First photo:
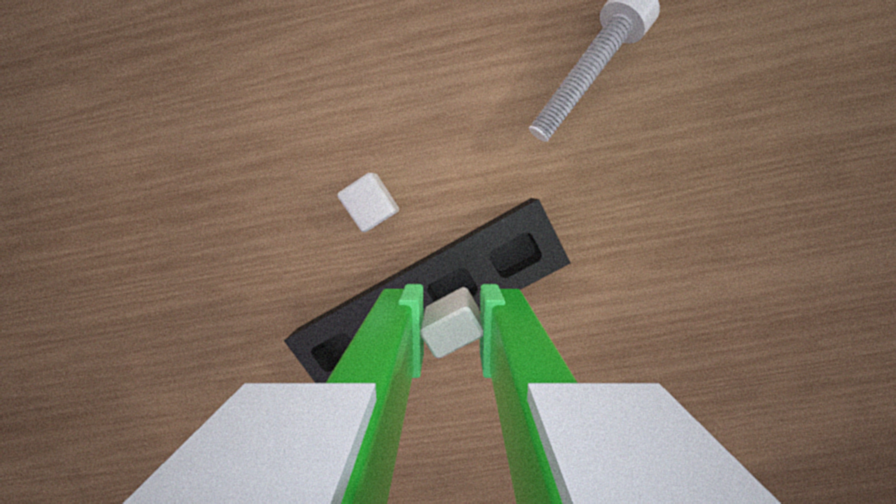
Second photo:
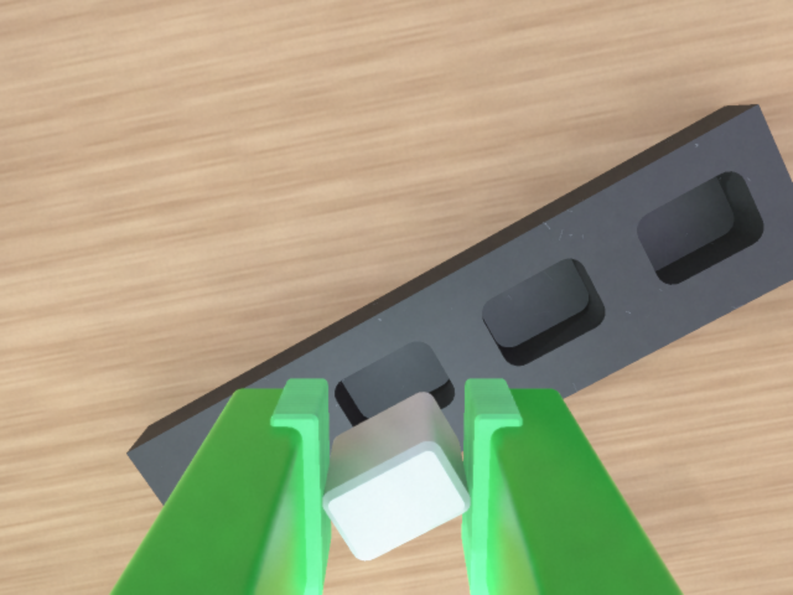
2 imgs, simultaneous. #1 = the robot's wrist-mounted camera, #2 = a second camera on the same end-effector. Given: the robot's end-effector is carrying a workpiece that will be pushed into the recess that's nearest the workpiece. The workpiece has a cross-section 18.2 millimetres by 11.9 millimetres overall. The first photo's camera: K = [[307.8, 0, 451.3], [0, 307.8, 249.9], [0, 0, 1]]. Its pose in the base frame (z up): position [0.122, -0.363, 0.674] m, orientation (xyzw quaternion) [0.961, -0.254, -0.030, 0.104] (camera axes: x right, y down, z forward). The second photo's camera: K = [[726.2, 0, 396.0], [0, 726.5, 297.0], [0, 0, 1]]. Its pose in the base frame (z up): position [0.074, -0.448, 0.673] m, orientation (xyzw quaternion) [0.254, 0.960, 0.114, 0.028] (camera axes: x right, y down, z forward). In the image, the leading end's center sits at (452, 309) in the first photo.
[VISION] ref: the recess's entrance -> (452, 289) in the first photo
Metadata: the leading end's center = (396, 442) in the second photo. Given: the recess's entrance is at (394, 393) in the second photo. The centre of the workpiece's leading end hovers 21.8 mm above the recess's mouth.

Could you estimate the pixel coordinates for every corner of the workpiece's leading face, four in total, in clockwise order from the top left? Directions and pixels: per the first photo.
(426, 308), (464, 288), (477, 309), (440, 329)
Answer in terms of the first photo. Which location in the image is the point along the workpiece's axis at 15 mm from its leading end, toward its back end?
(451, 327)
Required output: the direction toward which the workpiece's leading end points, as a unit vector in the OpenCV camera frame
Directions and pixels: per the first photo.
[0.00, -0.21, 0.98]
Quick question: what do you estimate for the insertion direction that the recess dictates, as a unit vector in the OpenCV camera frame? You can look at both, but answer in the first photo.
[0.01, -0.22, 0.98]
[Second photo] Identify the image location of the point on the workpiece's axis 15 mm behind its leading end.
(396, 487)
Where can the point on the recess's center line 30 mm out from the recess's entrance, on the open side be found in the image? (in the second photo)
(395, 465)
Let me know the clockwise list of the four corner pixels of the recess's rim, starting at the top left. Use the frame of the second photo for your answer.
(327, 387), (424, 335), (461, 399), (366, 449)
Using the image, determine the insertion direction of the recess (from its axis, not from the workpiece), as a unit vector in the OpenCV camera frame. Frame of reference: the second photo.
[-0.01, -0.23, 0.97]
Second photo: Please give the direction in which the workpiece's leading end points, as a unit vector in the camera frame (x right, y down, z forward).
[0.00, -0.23, 0.97]
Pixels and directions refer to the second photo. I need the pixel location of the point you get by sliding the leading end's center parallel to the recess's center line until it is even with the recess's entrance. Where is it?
(395, 393)
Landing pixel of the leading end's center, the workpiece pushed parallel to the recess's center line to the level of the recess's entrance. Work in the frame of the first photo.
(452, 289)
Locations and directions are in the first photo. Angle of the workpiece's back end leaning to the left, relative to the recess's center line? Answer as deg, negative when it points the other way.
0
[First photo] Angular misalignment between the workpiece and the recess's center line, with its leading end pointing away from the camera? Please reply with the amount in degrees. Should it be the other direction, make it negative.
0
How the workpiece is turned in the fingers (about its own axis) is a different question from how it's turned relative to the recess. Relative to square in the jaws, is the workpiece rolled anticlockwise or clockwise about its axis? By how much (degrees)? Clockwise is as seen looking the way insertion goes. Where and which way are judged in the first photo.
30° anticlockwise
